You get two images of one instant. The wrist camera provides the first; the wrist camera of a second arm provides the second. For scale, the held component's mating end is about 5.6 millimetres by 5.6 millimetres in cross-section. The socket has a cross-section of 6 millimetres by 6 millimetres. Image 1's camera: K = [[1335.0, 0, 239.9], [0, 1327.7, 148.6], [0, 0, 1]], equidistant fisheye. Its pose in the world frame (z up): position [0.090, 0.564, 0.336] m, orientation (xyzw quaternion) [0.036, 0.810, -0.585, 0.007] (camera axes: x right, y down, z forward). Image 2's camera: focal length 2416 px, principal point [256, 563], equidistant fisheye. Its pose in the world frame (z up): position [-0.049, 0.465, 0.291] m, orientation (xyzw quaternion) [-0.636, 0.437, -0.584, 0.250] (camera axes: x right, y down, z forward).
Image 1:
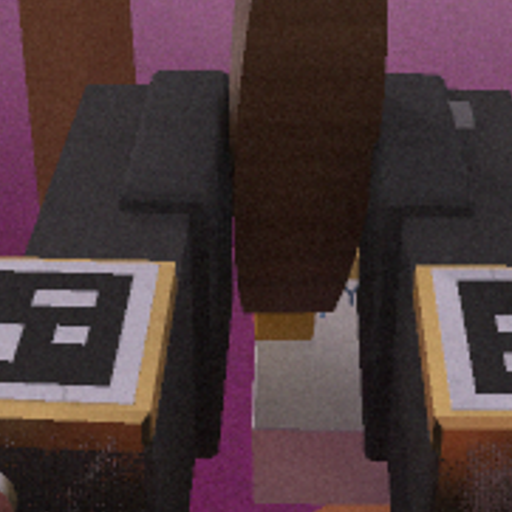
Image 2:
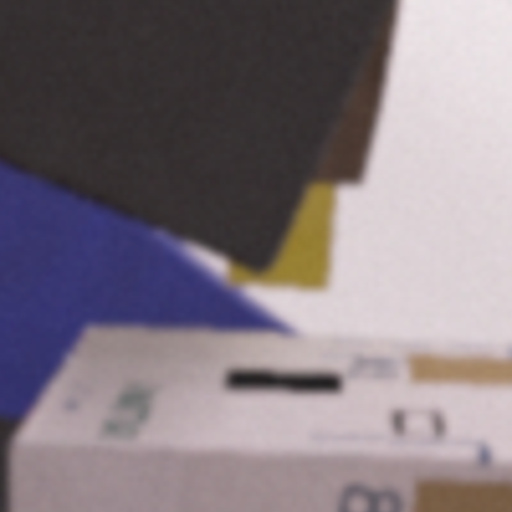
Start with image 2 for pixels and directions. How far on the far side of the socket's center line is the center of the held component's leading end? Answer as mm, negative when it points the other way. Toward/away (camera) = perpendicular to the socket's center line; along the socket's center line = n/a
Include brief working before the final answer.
Image 2: tip at [276, 279], socket at [283, 381]
Image 1: tip at [282, 318], socket at [398, 331]
Let g be the gap along the axis, d the offset away from image 2's camera, and s the offset to the right in image 2
s ≈ -0.6 mm
In image 2 it looks 5.6 mm out along the axis: 0.98 g + 0.19 d = 5.6
In image 1 it looks -11.4 mm across the axis (right is positive): -0.99 d - 0.17 s = -11.4
Solving: g = 3.5 mm, d = 11.6 mm
Answer: 11.6

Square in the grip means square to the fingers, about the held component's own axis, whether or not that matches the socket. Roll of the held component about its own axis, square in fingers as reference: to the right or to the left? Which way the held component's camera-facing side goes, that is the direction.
right
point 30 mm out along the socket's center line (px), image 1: [423, 131]
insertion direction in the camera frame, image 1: [0.02, 0.67, 0.75]
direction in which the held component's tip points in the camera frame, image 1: [-0.03, 0.70, 0.71]
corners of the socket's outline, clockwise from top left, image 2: [228, 368], [343, 372], [342, 395], [221, 390]
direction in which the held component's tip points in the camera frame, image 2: [-0.08, 0.95, 0.31]
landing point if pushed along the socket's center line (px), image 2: [274, 341]
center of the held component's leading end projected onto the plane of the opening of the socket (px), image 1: [281, 338]

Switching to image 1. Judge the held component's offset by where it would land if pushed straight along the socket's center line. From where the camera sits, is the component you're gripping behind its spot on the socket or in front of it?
In front

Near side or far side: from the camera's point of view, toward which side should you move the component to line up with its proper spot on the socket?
Far side
